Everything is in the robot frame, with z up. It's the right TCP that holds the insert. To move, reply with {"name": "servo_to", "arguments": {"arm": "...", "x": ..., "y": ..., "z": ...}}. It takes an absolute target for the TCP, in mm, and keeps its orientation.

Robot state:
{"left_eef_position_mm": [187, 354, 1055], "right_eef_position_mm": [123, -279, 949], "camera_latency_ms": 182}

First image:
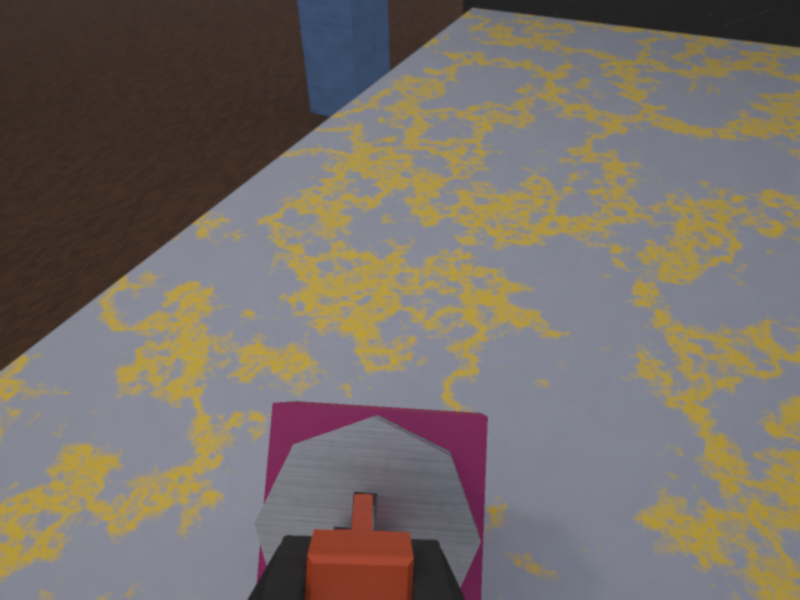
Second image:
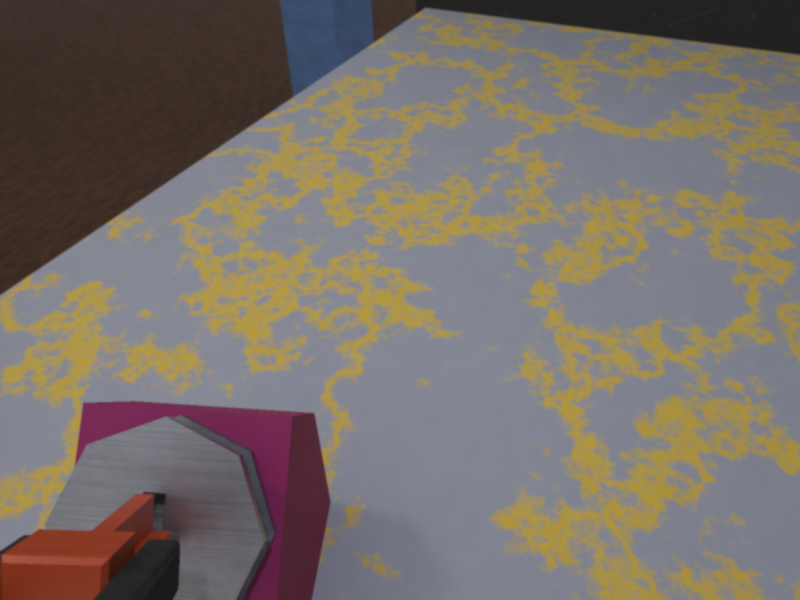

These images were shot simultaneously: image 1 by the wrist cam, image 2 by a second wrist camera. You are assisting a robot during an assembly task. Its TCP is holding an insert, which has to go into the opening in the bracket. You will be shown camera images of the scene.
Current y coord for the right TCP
-279 mm
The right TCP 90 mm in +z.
{"name": "servo_to", "arguments": {"arm": "right", "x": 123, "y": -279, "z": 1039}}
